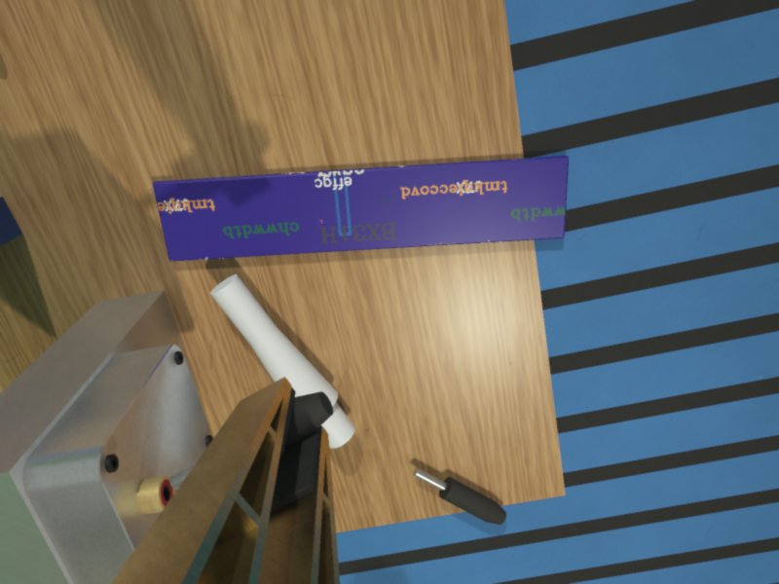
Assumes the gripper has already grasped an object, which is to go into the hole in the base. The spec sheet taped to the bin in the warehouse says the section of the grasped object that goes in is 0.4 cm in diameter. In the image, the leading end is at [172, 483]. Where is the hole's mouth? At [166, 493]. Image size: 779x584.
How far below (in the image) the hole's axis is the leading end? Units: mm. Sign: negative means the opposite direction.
-2.4
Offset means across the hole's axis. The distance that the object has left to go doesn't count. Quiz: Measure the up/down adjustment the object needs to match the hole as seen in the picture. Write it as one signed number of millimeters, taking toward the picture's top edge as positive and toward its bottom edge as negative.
-2.4 mm
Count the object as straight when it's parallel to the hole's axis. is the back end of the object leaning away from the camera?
no
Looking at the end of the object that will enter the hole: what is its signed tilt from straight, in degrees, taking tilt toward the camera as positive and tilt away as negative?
-11°
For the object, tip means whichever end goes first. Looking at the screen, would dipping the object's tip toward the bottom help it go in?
No
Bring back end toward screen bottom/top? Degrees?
Toward screen bottom, 17°
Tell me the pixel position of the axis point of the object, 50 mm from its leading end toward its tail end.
[320, 406]
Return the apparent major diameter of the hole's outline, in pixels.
16 px
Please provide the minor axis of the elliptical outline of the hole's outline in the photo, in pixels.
7 px
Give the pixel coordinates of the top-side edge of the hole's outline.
[166, 484]
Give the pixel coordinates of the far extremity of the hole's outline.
[170, 492]
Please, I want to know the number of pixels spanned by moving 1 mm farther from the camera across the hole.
1.6
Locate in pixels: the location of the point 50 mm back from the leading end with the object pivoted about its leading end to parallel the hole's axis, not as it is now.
[343, 458]
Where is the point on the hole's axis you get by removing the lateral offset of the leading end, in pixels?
[172, 492]
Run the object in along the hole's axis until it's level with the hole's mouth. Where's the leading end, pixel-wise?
[167, 484]
